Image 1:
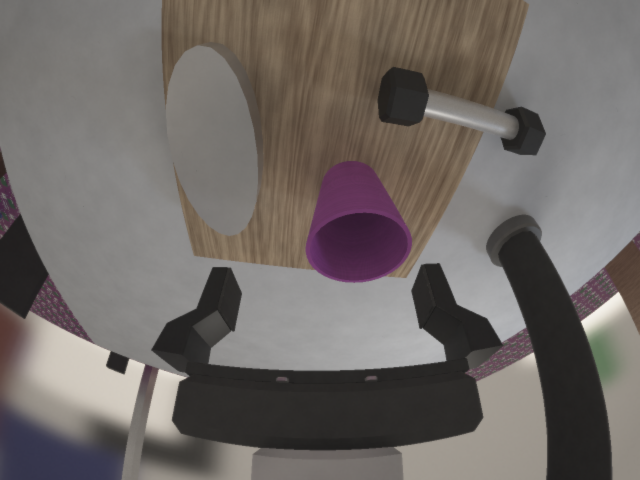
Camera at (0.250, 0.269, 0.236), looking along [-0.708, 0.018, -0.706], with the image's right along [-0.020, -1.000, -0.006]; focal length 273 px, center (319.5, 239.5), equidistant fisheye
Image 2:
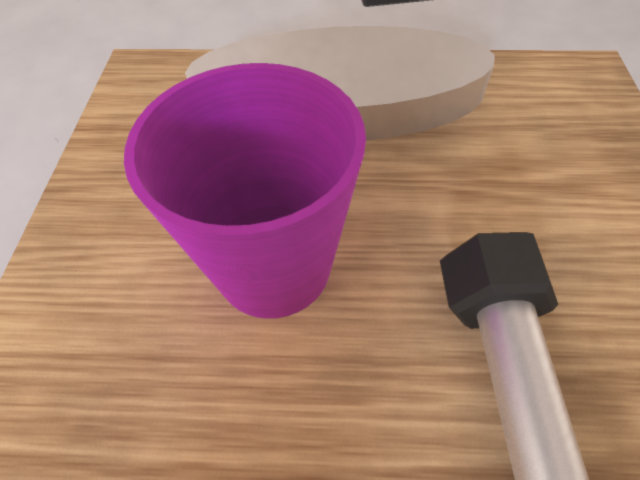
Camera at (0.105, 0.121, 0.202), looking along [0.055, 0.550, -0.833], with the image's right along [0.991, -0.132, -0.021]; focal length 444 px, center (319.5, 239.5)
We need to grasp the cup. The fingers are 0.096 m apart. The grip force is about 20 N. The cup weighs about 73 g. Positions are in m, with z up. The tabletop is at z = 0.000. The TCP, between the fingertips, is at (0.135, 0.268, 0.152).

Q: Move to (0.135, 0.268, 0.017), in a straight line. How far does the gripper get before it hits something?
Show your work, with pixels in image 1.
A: Path of the gripper's tip: (326, 280) to (324, 156)
Height above the table: 0.152 m to 0.017 m
After 0.061 m, a finger hits the cup at (394, 215).
Answer: About 0.061 m

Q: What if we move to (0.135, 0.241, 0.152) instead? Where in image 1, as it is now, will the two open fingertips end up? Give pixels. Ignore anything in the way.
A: (286, 281) and (459, 275)

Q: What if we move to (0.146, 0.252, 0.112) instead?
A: (272, 216) and (429, 214)
